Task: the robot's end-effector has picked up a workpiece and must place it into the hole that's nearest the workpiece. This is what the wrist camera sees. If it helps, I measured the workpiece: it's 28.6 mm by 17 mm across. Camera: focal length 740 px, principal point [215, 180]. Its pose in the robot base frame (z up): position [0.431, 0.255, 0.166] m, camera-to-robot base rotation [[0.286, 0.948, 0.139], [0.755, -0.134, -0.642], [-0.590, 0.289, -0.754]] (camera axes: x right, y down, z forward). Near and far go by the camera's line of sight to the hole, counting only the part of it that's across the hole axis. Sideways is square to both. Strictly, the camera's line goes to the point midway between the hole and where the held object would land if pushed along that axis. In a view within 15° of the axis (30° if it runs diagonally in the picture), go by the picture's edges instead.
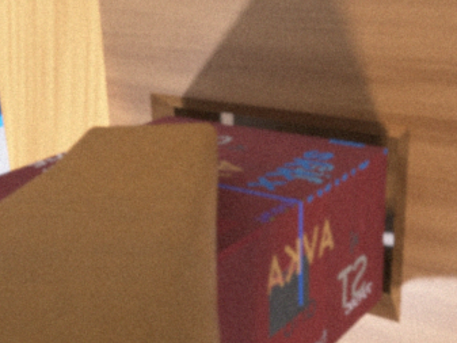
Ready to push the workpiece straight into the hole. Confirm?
Yes. It's lined up and straight, so slide it straight in.
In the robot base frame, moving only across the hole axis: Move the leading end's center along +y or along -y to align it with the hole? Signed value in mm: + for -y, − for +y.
0.3
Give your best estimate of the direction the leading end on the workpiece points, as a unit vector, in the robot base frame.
[0.00, 0.00, -1.00]
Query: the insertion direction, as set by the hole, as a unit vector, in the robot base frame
[0.00, 0.00, -1.00]
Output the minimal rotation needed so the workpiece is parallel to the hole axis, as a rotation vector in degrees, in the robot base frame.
[0, 0, 0]
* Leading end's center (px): [268, 201]
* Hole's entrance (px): [266, 199]
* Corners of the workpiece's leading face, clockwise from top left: [168, 115], [387, 148], [381, 298], [176, 242]
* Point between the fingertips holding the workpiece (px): [161, 258]
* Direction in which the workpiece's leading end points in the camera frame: [0.59, -0.29, 0.75]
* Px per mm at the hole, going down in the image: 8.7
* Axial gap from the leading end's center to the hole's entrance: 0.2 mm
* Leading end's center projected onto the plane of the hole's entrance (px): [269, 200]
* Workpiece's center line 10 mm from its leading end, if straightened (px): [217, 230]
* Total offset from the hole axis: 0.4 mm
